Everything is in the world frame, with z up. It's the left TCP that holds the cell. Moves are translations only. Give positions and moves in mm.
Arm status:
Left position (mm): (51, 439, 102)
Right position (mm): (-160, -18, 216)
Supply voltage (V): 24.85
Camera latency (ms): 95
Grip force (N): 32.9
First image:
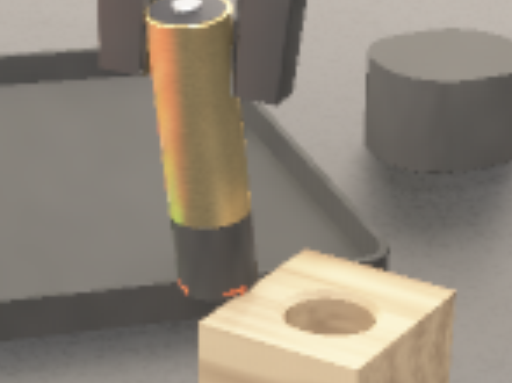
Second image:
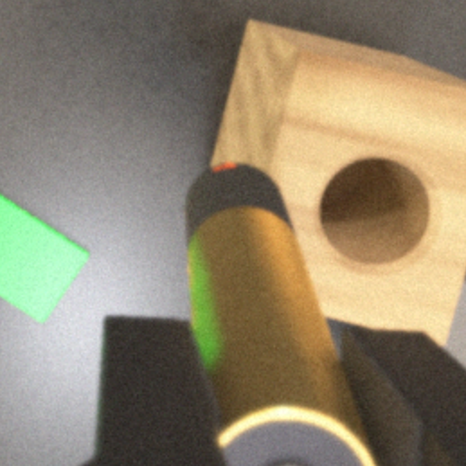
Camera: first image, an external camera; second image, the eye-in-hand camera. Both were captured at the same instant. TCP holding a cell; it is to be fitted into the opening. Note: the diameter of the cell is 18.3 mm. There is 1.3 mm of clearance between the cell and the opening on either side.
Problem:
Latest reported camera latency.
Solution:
95 ms
